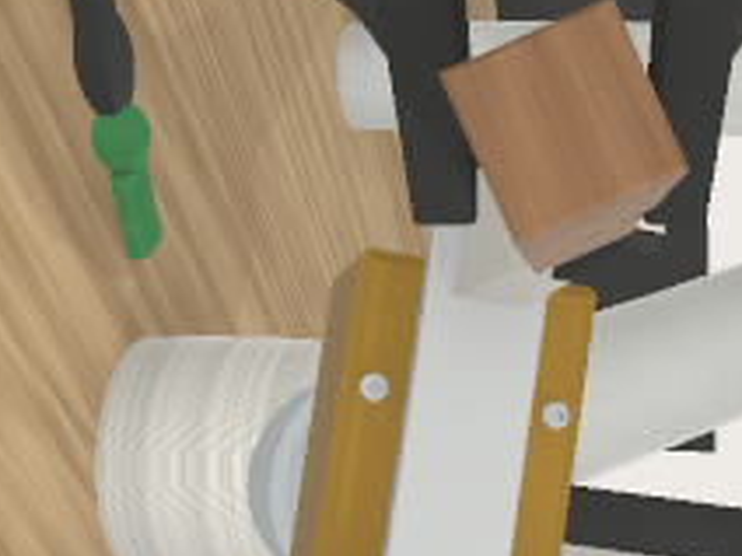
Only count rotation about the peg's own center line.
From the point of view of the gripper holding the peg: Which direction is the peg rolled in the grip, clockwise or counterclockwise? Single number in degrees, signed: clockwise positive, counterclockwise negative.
-24
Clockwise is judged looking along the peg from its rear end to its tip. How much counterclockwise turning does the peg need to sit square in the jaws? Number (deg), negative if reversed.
-24
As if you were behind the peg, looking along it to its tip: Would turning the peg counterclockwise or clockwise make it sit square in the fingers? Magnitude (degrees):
24° clockwise
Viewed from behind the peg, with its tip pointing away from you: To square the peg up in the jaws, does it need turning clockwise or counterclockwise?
clockwise
